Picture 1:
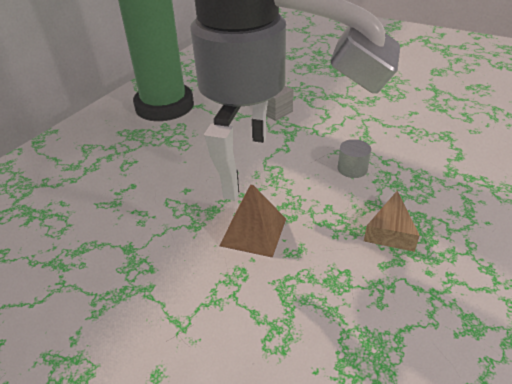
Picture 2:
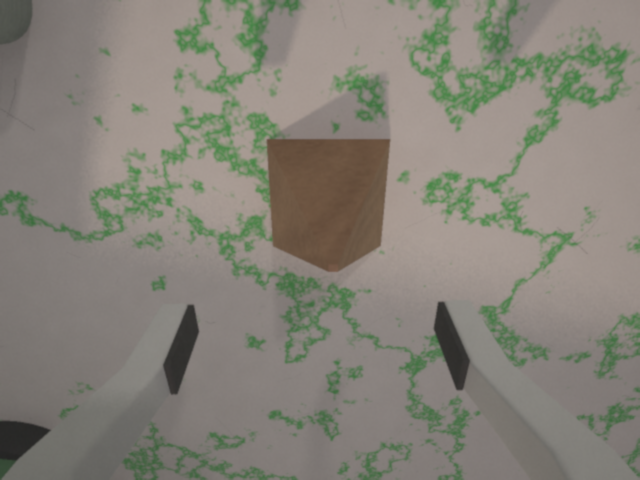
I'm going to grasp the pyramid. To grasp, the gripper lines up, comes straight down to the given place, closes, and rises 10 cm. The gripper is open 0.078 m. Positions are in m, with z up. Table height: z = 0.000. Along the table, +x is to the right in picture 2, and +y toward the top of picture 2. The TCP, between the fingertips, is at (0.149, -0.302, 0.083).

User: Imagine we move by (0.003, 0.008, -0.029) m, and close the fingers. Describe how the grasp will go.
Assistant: It's held firmly, and lifts cleanly.

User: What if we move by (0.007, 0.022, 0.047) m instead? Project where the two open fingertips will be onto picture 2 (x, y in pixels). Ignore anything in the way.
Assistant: (157, 384) and (540, 378)

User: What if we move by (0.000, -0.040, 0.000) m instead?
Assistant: (212, 400) and (420, 397)
